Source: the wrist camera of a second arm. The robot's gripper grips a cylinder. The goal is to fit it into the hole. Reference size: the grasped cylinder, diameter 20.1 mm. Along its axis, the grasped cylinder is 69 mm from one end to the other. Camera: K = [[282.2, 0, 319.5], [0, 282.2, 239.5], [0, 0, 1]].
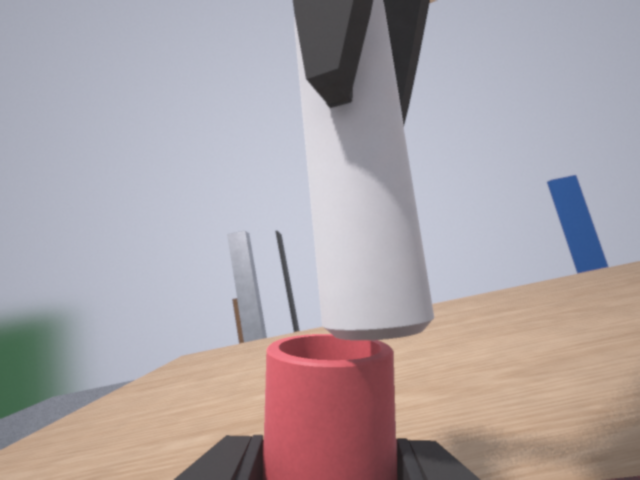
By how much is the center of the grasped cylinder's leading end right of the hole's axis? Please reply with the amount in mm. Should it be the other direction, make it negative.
+9.4
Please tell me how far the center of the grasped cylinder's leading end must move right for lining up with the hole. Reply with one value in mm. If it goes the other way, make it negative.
-9.4
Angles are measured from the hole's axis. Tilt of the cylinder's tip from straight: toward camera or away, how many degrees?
Toward, 2°
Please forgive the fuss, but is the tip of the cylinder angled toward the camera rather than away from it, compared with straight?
Yes
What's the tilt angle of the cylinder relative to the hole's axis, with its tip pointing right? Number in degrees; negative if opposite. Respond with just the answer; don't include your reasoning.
+6
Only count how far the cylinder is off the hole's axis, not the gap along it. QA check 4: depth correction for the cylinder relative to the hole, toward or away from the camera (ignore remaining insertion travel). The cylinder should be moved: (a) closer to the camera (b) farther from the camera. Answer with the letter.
b
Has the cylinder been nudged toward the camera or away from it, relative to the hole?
Toward it
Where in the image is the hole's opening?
(329,345)
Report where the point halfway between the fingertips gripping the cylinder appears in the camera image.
(361,132)
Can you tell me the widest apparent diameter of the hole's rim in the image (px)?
103
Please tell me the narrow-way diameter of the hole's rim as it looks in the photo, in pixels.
25
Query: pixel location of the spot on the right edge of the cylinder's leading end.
(422,328)
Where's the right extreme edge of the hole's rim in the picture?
(381,347)
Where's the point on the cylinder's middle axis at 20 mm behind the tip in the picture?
(364,225)
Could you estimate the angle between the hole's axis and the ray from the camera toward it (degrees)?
77
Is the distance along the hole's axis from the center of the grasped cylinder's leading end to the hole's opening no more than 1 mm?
no
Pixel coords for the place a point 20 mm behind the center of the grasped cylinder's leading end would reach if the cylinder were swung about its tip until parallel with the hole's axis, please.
(375,224)
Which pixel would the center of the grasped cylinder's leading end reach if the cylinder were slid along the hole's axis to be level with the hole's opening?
(378,357)
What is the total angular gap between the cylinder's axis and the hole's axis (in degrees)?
6
